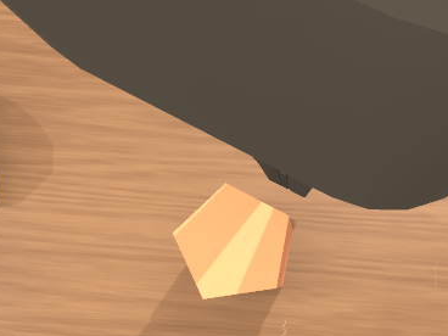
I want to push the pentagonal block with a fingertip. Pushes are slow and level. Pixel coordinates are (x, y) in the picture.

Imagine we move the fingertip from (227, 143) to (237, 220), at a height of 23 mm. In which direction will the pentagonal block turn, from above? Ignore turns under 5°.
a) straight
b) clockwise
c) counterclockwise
a
